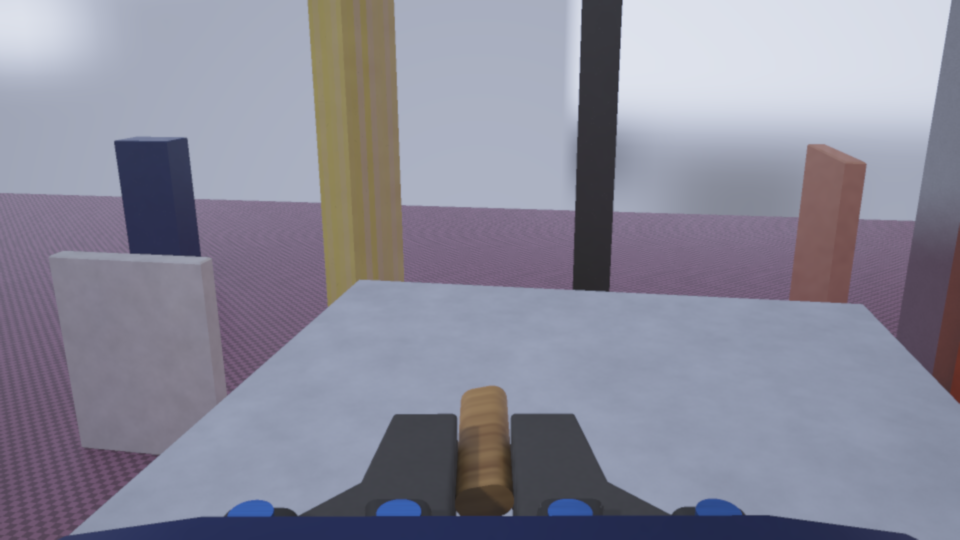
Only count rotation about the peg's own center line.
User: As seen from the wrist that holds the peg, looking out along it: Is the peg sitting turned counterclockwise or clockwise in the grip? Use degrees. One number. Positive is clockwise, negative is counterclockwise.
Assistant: -11
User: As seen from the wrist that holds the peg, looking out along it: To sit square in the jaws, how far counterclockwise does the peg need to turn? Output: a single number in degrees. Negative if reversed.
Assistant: -11
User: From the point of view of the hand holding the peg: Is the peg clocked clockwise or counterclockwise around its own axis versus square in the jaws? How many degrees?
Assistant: counterclockwise, 11°
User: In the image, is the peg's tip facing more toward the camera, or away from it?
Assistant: away
